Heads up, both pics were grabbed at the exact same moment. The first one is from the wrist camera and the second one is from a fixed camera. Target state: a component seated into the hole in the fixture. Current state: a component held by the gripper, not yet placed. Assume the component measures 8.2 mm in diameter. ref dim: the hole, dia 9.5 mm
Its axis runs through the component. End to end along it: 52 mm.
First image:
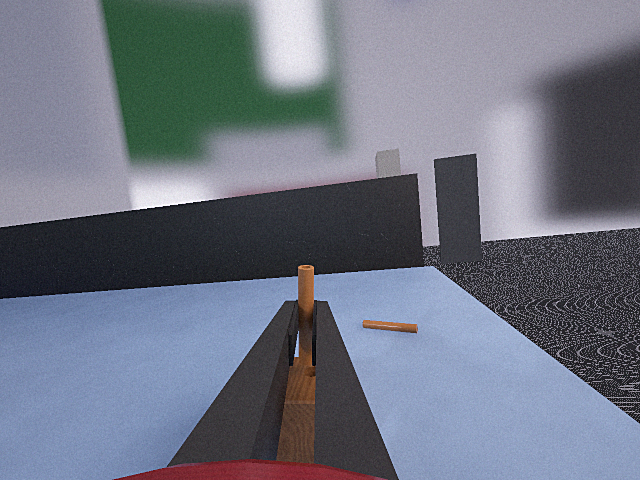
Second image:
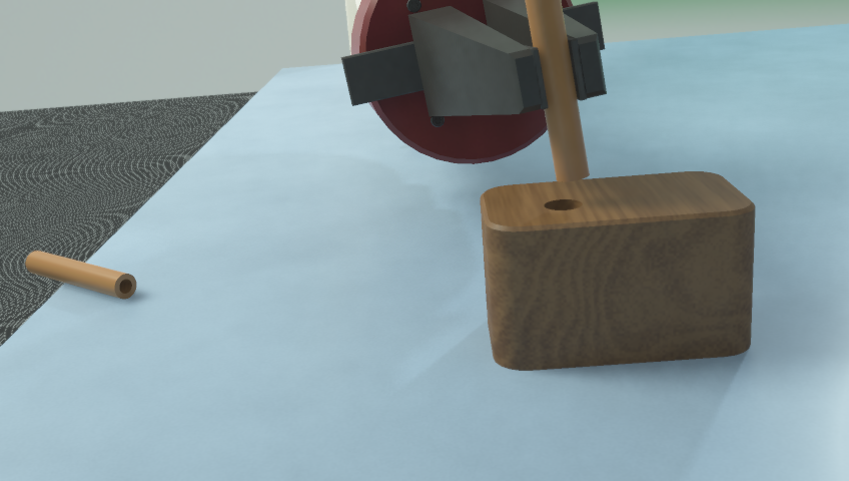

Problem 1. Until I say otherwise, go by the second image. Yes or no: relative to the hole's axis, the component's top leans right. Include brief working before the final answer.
Tip at (572, 177)
30 mm back along its center line: (552, 56)
If it were straight, that would be at (569, 54)
The difference has a component of 16.9 px left
At about 4.25 px/mm, that's 16.9 / 4.25 = 4.0 mm
Its top leans asin(4.0 / 30) = 8° that way, so its tip points right
So: No
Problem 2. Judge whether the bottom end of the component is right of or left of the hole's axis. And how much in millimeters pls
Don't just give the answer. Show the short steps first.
Tip at (572, 177), hole at (563, 204)
Gap along the axis ≈ 6.7 mm
Pushed straight in, it lands at (573, 203)
Its miss has a component of 10.6 px right
Scale that way ≈ 4.07 px/mm
Offset = 10.6 / 4.07 = 2.6 mm
So: Right, 2.6 mm
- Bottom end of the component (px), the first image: (306, 360)
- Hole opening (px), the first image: (312, 371)
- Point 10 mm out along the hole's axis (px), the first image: (310, 353)
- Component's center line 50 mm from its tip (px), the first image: (306, 271)
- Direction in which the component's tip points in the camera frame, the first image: [-0.01, 0.99, 0.17]
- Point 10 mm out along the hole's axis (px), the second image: (561, 165)
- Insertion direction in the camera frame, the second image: [0.08, 0.95, 0.32]
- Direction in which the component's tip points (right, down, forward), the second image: [0.20, 0.94, 0.26]
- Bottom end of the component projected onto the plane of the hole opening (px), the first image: (307, 372)
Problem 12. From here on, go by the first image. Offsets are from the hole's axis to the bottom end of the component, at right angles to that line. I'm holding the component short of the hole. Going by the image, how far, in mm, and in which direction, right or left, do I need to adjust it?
2.8 mm, right
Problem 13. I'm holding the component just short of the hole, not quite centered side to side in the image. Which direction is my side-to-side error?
Leftward.
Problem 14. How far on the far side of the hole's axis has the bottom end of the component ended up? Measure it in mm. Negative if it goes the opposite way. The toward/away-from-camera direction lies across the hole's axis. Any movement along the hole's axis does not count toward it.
0.0
